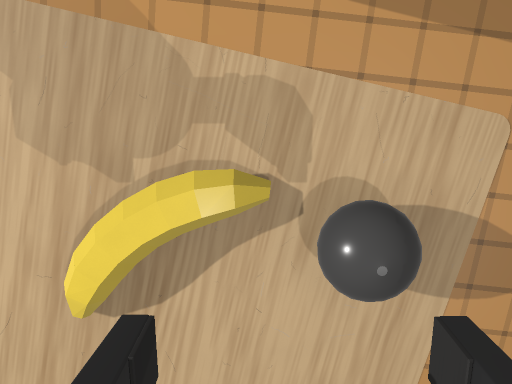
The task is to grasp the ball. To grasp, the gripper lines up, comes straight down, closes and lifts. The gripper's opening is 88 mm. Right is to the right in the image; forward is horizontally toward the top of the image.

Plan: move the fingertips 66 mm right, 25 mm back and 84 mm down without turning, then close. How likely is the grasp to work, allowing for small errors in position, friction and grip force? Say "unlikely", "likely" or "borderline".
unlikely

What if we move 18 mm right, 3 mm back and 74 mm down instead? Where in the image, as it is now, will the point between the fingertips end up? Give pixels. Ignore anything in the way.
[317, 265]

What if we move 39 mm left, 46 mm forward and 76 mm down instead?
[202, 165]
